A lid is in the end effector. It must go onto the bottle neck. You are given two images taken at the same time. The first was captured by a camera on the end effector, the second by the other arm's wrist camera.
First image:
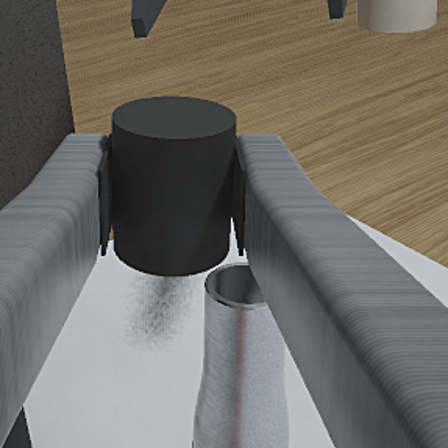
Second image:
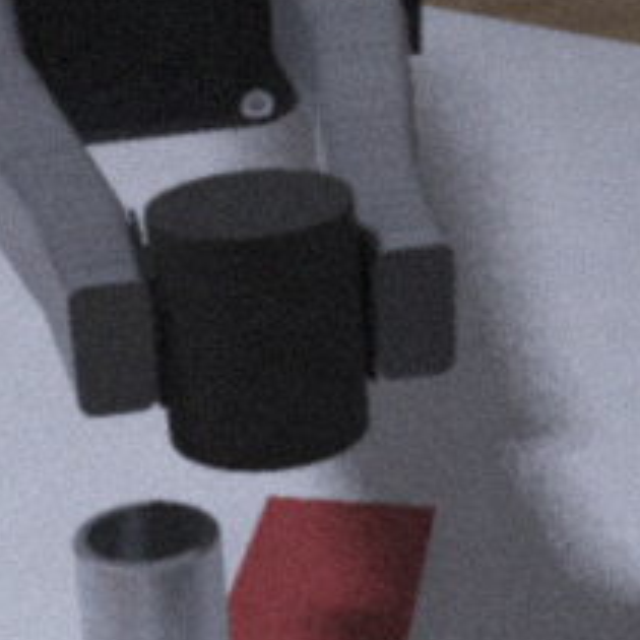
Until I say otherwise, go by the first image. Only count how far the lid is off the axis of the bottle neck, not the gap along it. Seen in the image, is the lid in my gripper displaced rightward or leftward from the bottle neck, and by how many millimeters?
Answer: Leftward, 14.6 mm
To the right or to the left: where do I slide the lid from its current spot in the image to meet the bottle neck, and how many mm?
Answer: To the right, 14.6 mm
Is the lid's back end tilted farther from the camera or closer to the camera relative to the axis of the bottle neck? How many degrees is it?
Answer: Closer, 0.4°
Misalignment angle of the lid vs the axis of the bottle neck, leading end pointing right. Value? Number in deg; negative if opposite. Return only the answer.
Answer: -1.3
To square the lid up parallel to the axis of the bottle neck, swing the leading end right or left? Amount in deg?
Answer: Right, 1.3°
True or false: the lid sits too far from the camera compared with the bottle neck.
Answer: False
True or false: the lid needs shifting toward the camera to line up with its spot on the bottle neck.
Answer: False
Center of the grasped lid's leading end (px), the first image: x=171, y=245
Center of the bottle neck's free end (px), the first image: x=246, y=283
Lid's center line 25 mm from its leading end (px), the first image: x=174, y=121
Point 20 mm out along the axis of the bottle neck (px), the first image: x=250, y=191
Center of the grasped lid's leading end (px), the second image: x=269, y=429
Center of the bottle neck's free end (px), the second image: x=145, y=533
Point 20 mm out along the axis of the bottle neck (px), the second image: x=128, y=366
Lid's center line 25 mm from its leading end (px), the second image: x=249, y=212
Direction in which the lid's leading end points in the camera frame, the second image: [0.10, 0.88, 0.46]
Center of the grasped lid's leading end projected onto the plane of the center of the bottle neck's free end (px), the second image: x=274, y=508
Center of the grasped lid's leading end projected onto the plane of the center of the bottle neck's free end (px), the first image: x=171, y=289
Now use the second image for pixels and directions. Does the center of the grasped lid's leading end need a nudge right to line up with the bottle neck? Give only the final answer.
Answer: No
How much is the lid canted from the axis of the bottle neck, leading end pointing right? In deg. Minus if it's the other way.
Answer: 1.3
